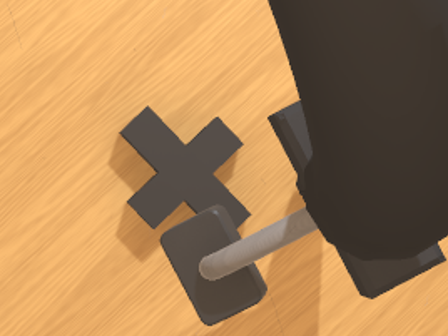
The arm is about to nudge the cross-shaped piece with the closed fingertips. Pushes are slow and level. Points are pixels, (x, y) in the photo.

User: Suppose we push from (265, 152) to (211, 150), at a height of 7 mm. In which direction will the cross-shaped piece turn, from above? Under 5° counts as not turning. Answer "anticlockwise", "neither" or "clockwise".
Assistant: anticlockwise
